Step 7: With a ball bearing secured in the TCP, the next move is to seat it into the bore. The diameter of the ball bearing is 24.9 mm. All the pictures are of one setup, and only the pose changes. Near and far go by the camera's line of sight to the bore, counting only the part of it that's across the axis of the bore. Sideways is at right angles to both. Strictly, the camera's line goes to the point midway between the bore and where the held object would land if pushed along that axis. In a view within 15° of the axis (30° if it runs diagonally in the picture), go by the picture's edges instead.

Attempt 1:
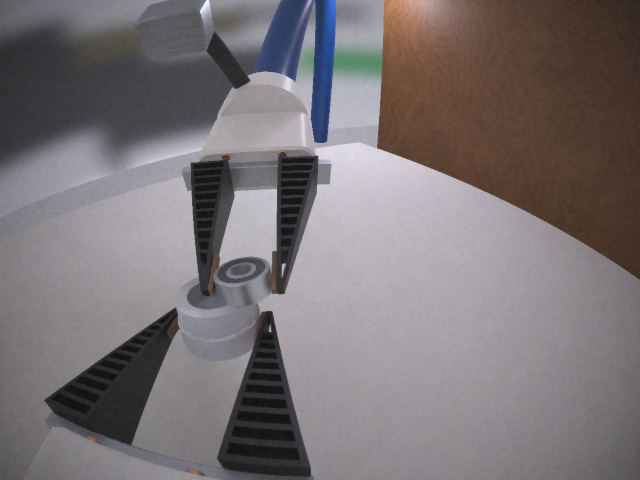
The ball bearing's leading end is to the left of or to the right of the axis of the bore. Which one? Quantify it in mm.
15 mm right

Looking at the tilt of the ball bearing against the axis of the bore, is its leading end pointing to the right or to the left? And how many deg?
5 degrees right

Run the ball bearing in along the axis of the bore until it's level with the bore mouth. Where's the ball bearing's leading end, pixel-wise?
[246, 292]

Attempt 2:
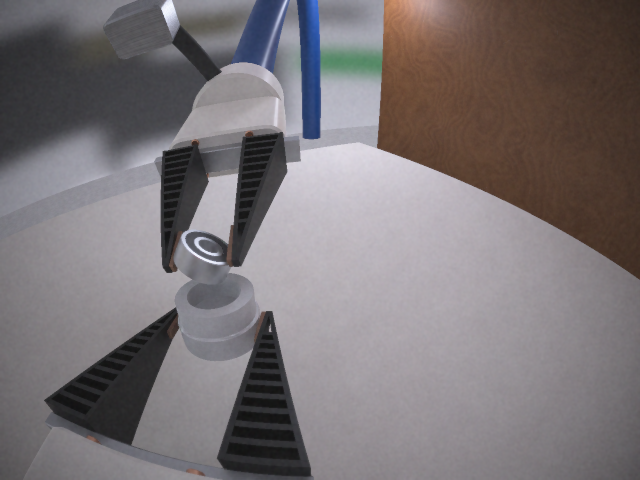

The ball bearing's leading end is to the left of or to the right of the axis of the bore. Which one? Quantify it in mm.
3 mm left

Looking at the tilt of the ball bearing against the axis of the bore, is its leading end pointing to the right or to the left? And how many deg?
30 degrees left

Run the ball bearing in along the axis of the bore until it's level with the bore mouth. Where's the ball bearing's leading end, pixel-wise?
[206, 292]

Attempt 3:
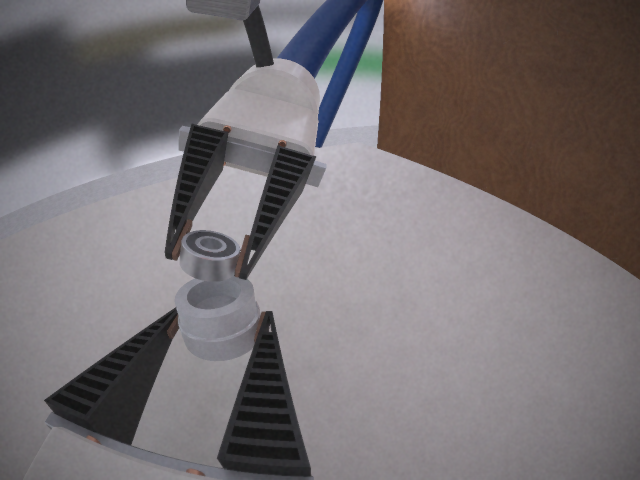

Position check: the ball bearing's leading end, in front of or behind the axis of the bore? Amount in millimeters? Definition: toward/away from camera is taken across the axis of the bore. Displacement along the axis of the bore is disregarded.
0 mm

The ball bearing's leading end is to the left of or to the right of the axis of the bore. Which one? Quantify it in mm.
0 mm

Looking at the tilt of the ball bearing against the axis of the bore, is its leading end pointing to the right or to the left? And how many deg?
17 degrees left

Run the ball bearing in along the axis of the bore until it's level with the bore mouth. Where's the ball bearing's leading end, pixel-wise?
[213, 292]

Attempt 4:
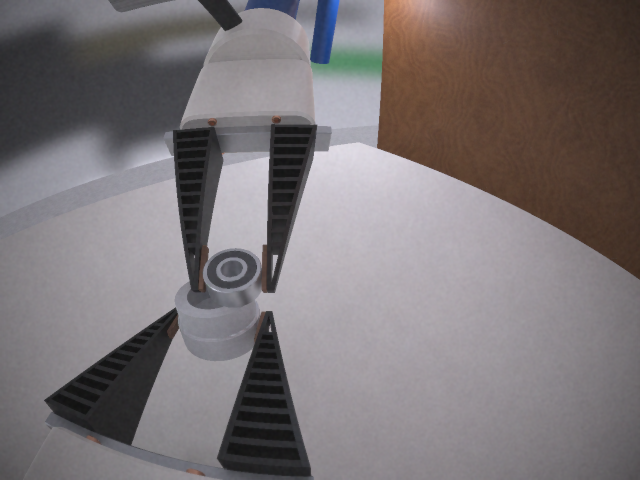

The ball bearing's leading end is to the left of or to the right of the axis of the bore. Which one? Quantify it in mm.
10 mm right

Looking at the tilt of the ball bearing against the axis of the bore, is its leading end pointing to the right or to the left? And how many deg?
4 degrees right

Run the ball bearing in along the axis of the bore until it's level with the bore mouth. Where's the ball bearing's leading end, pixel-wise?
[236, 292]

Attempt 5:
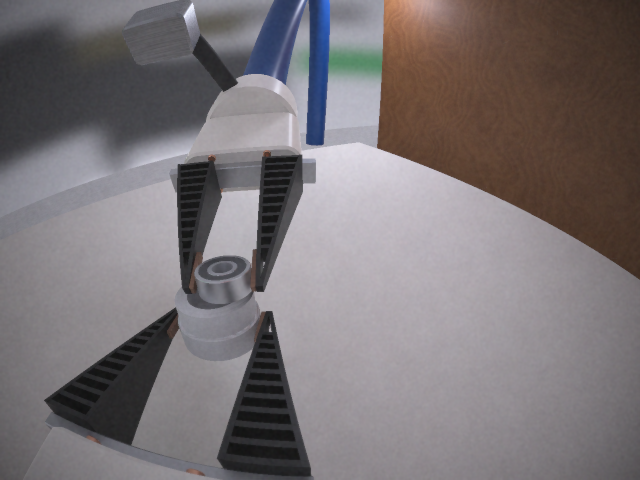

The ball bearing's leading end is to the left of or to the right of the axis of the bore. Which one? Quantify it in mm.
6 mm right

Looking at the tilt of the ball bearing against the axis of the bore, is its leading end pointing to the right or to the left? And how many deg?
1 degree right

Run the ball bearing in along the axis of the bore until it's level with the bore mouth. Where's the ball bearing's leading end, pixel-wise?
[226, 292]

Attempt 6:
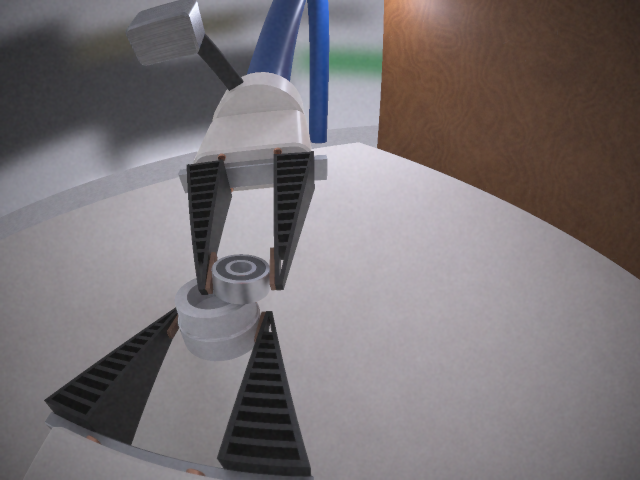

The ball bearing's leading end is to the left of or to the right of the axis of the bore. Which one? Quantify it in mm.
13 mm right

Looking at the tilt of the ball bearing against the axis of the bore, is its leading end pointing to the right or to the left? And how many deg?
6 degrees left

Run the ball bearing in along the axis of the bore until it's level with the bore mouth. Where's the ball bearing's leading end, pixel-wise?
[242, 292]

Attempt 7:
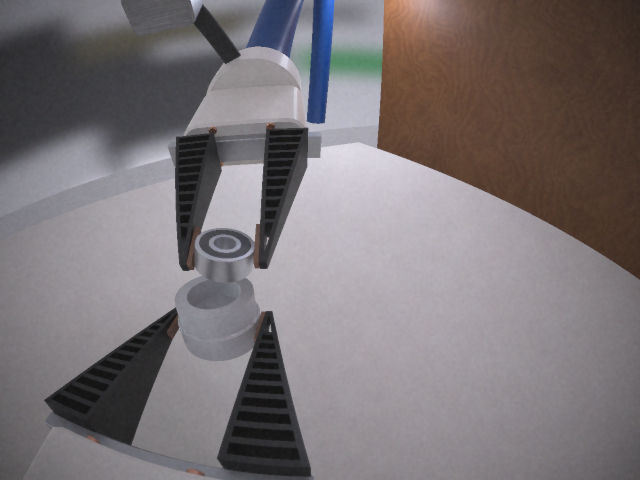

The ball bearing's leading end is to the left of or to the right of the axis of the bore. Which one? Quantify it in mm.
7 mm right

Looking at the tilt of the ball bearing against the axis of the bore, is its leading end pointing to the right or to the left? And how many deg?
10 degrees left

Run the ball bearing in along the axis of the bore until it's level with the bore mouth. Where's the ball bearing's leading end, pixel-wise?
[228, 292]

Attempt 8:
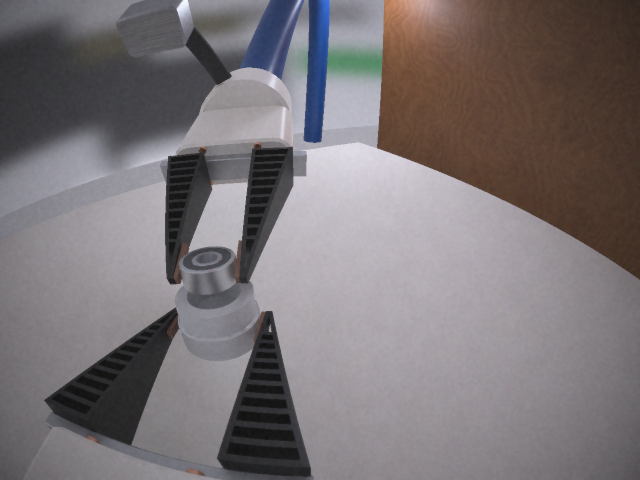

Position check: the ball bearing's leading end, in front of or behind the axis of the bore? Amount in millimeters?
0 mm

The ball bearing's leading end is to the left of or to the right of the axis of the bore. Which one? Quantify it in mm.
0 mm

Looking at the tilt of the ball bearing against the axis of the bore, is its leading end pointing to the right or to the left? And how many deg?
0 degrees

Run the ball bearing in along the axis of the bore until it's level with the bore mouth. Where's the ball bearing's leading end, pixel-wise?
[213, 292]
